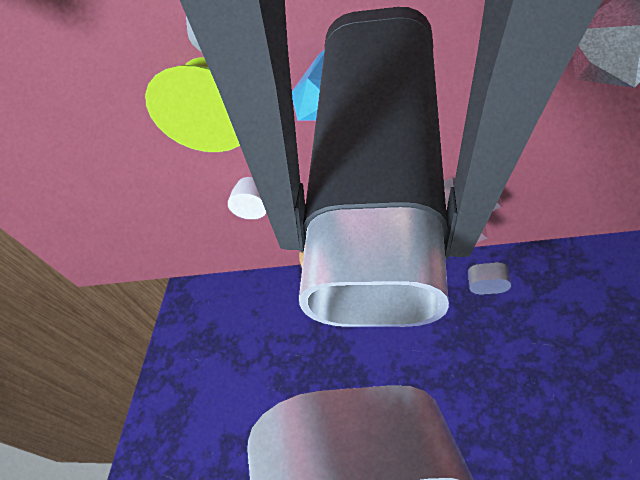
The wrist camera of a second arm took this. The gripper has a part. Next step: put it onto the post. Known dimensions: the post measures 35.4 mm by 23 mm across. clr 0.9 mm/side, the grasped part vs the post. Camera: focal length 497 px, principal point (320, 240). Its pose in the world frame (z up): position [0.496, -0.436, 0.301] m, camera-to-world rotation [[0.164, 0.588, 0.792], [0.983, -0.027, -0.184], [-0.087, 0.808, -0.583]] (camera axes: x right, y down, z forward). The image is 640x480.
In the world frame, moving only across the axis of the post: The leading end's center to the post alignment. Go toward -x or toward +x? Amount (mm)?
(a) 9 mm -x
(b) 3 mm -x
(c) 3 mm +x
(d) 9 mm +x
b
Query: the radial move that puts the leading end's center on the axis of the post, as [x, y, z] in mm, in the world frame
[-2.7, 5.3, 0.0]
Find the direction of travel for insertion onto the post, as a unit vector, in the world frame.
[-0.02, 0.00, -1.00]
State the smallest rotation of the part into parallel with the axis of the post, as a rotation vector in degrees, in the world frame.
[19, 19, 0]
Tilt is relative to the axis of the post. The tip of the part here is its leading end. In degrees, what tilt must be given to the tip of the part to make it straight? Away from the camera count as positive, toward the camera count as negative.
-22.2°
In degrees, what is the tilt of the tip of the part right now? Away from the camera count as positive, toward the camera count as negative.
+22.2°
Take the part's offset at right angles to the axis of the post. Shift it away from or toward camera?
Toward
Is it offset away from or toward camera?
Away
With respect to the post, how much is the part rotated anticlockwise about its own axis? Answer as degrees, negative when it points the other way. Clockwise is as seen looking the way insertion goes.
-17.8
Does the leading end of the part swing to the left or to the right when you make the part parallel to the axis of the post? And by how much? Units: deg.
16.6 degrees right
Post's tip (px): (372, 306)
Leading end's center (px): (345, 434)
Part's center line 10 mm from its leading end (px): (357, 477)
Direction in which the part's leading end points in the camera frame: [-0.19, -0.53, 0.82]
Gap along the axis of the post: 29 mm
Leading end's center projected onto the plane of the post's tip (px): (351, 311)
